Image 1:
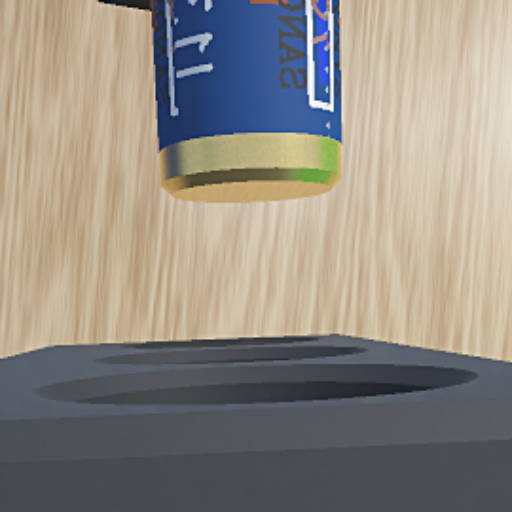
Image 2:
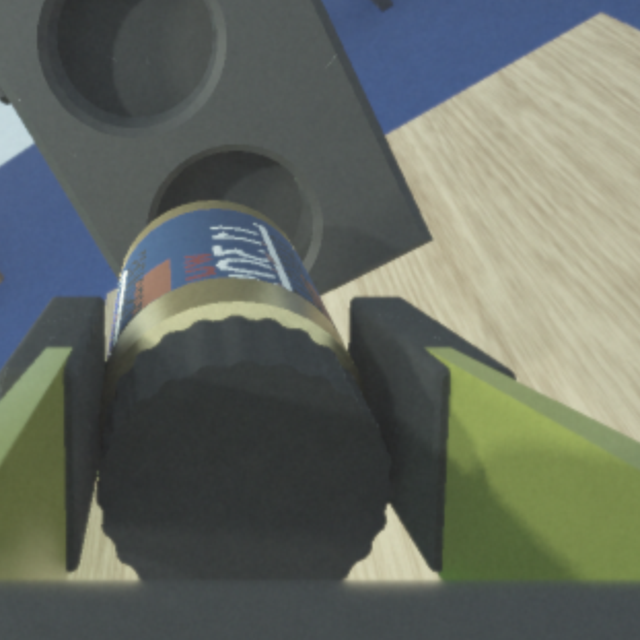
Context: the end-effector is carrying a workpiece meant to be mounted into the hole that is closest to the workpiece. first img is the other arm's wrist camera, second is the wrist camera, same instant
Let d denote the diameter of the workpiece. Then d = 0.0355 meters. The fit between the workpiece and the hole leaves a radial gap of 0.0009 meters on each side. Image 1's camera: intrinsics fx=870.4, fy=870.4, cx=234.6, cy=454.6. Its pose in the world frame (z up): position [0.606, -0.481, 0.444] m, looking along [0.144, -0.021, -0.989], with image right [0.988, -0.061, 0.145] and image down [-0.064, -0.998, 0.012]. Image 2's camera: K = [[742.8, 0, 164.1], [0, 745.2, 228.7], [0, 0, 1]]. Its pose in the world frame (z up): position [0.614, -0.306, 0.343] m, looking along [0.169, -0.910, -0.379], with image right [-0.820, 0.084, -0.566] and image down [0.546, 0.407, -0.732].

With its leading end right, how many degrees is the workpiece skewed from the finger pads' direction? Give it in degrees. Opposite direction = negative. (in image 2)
0
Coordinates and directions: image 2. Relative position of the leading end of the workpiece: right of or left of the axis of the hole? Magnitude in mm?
Left, 7.5 mm
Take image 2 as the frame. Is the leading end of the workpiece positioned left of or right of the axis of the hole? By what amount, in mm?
Left, 7.5 mm
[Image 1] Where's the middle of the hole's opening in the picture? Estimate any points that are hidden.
[220, 342]
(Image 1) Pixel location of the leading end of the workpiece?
[251, 192]
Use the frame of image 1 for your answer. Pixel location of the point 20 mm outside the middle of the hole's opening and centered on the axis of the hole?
[216, 241]
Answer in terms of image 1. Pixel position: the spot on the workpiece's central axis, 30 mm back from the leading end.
[246, 30]
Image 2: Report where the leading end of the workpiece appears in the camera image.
[210, 285]
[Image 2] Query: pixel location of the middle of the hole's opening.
[234, 231]
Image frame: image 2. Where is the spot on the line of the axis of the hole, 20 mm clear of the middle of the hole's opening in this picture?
[243, 260]
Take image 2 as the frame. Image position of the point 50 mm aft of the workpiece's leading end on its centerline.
[233, 425]
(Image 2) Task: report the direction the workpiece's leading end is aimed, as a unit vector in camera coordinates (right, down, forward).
[0.00, -0.30, 0.96]
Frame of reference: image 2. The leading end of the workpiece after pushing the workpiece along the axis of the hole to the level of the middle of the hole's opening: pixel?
[203, 239]
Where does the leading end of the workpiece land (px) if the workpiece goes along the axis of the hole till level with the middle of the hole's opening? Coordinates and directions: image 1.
[256, 341]
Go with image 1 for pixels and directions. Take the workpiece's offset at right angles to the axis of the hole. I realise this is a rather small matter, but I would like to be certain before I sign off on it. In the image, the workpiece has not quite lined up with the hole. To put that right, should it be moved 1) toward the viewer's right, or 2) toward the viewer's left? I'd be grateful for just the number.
2
